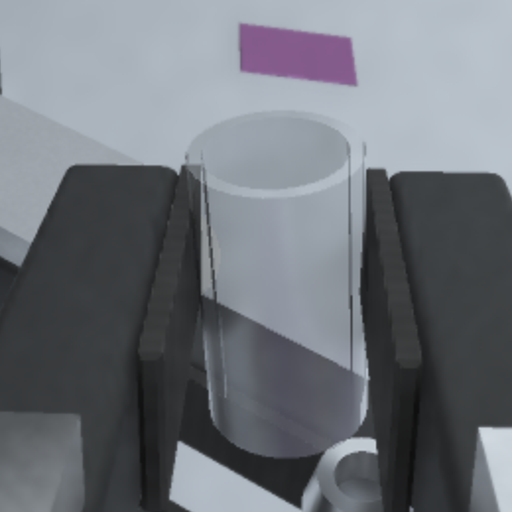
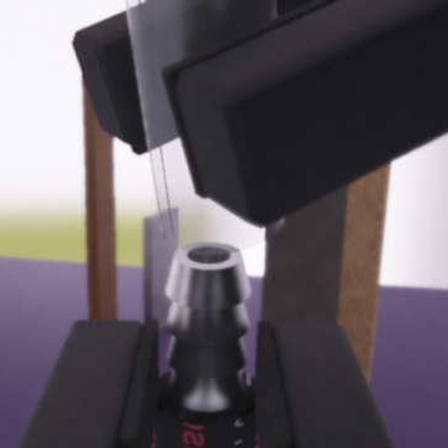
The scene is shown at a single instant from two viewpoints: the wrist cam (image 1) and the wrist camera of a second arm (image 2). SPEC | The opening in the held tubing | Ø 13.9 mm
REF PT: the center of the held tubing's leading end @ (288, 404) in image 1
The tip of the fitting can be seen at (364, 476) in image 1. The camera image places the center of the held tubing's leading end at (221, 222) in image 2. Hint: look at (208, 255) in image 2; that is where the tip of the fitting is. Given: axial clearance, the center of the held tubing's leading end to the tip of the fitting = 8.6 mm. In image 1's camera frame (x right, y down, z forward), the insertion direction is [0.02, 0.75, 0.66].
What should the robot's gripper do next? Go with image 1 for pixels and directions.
Swing the held tubing's rear end 4° right and 9° to the near side, pivoting on its leading end. Shift the held tubing 8.8 mm right and 2.0 mm to the near side. Then slide it straight on.
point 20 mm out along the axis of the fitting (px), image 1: (377, 354)
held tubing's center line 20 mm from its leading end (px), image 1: (280, 250)
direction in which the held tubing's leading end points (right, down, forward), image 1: [0.07, 0.85, 0.53]
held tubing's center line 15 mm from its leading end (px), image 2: (211, 115)
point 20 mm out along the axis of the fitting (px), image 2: (211, 121)
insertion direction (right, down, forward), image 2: [0.01, 0.85, 0.52]
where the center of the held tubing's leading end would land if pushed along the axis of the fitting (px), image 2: (220, 280)
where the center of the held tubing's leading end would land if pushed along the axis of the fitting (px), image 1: (286, 453)

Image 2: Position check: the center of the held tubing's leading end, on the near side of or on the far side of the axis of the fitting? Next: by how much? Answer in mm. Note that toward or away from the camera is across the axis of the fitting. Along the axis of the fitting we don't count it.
8.8 mm to the near side
